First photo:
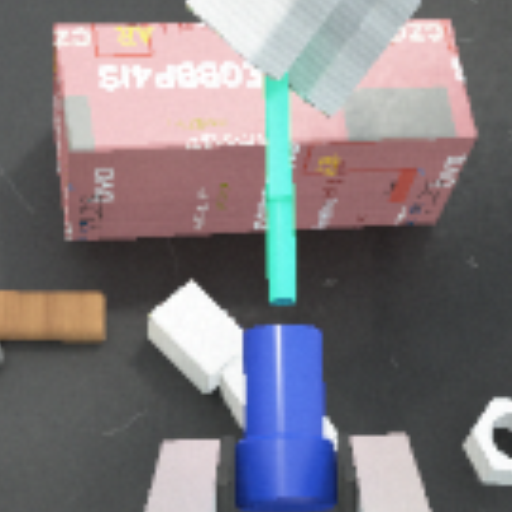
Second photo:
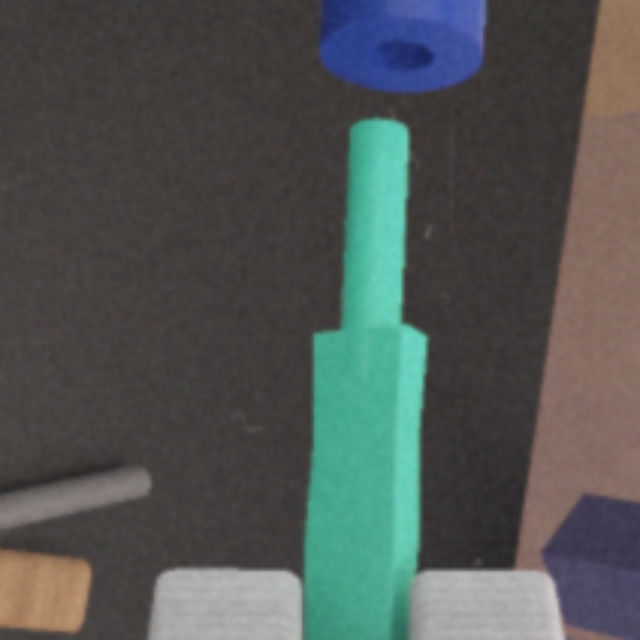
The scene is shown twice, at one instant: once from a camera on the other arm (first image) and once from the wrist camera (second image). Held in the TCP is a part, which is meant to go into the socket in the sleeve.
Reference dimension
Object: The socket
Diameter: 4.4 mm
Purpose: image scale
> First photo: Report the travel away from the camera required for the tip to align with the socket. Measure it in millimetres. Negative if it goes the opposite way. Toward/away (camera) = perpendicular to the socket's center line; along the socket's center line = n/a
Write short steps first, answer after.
The first photo: tip at (282, 301), socket at (282, 334)
The second photo: tip at (379, 130), socket at (401, 56)
Let g be the gap along the axis, d the offset away from the first photo's camera, and s the offset to the right in the first photo
s ≈ 0.2 mm
In the first photo it looks 4.5 mm out along the axis: 0.97 g - 0.25 d = 4.5
In the second photo it looks -1.2 mm across the axis (right is positive): -0.89 d - 0.46 s = -1.2
Solving: g = 5.0 mm, d = 1.2 mm
So: -1.2

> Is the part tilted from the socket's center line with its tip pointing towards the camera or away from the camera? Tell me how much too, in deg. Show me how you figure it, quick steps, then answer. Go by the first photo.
Tip at (282, 301)
20 mm back along its center line: (278, 162)
If it were straight, that would be at (278, 162)
The difference has a component of 0.0 px towards the camera
At about 2.65 px/mm, that's 0.0 / 2.65 = 0.0 mm
Its tail end leans asin(0.0 / 20) = 0° that way
So: 0°

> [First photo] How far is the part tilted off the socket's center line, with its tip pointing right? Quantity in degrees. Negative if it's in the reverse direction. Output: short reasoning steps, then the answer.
Tip at (282, 301)
20 mm back along its center line: (278, 162)
If it were straight, that would be at (278, 162)
The difference has a component of 0.0 px right
At about 7.1 px/mm, that's 0.0 / 7.1 = 0.0 mm
Its tail end leans asin(0.0 / 20) = 0° that way
So: 0
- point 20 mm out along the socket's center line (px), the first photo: (278, 193)
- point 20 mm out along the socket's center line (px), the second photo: (388, 352)
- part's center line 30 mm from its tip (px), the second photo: (359, 575)
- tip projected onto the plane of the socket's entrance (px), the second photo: (382, 58)
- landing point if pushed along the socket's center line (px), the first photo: (283, 336)
